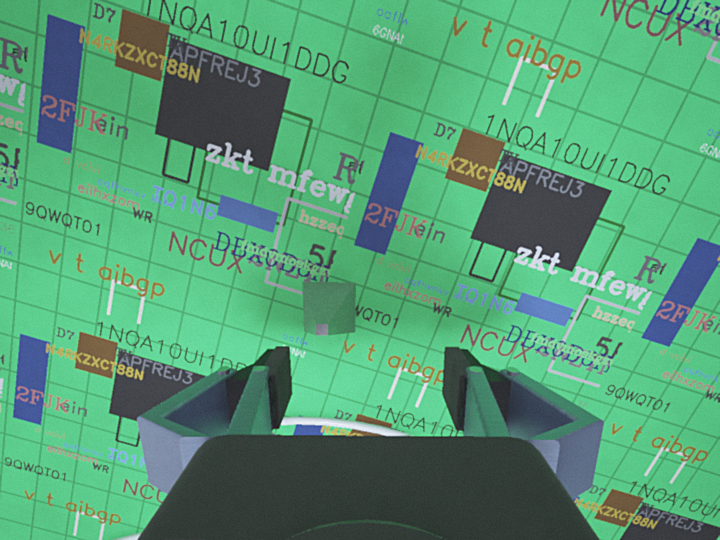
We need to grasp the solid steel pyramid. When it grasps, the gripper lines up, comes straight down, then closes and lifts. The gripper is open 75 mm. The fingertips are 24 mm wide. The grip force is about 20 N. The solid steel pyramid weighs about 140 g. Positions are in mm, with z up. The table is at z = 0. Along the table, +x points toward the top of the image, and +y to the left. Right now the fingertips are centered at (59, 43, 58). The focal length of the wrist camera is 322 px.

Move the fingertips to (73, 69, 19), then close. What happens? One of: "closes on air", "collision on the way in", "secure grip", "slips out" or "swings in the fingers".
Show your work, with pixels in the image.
Open fingertips: (262, 314) and (387, 314)
Their height above the table: 19 mm
Way in: clear.
The fingers overlap it by 17 mm from their tips.
Width at the pads: 19 mm
Once gripped, the pads press on it about 20° from head-on.
Weight: about 140 g
Center of mass: (327, 313), 0 mm horizontally from the middle of where it's gripped
The pads can hold that.
Answer: secure grip
